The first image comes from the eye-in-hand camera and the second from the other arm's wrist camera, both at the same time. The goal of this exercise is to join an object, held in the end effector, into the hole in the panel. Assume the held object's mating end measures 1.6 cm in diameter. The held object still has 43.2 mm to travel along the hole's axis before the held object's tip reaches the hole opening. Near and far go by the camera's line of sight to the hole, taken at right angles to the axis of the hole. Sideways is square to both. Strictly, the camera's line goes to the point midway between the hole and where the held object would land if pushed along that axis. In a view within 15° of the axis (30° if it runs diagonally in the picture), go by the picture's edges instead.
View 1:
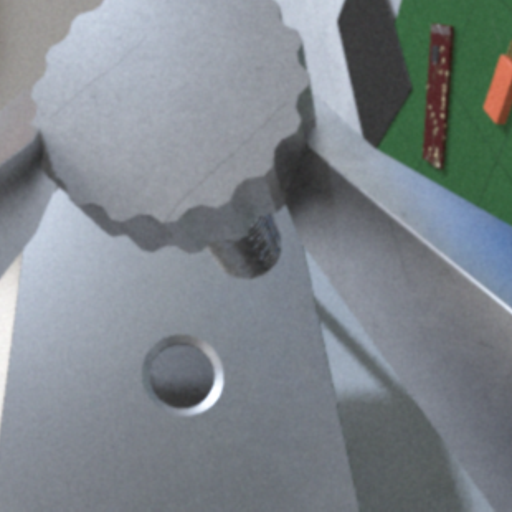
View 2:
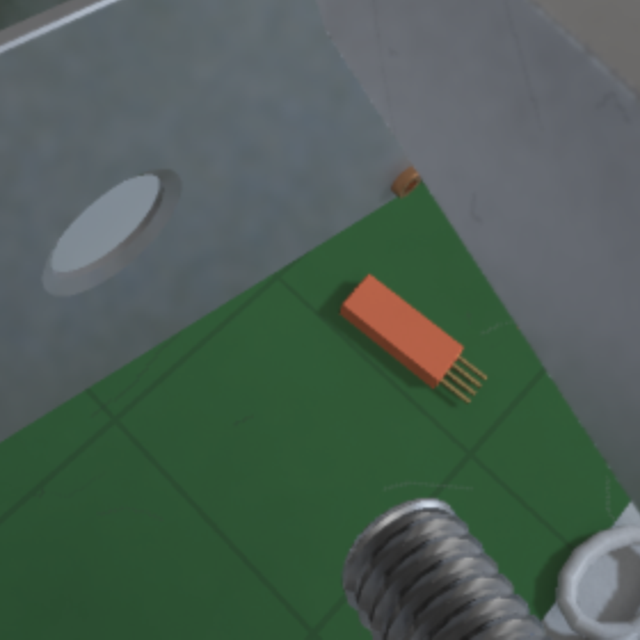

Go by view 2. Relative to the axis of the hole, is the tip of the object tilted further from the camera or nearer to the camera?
Further
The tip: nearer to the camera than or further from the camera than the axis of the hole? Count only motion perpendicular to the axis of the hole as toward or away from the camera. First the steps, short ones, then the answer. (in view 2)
View 2: tip at x=397, y=549, hole at x=113, y=233
View 1: tip at x=247, y=245, hole at x=182, y=373
Let g be the gap along the axis, d the offset away from view 2's camera, and s the offset to the right in view 2
s ≈ 2.8 mm
In view 2 it looks 46.5 mm out along the axis: 0.92 g + 0.39 d = 46.5
In view 1 it looks 12.4 mm across the axis (right is positive): 0.81 d - 0.59 s = 12.4
Solving: g = 43.2 mm, d = 17.3 mm
Answer: Further
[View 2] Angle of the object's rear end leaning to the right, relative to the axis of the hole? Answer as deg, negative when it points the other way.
-4
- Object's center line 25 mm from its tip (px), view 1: x=225, y=206
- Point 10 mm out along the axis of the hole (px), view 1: x=183, y=357
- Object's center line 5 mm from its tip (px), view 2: x=423, y=586
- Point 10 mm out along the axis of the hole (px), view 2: x=164, y=296
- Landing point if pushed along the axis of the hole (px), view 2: x=163, y=259
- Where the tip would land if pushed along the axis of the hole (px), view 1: x=231, y=332
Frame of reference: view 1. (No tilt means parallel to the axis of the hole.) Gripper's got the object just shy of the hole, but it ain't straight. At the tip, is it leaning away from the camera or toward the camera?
Away
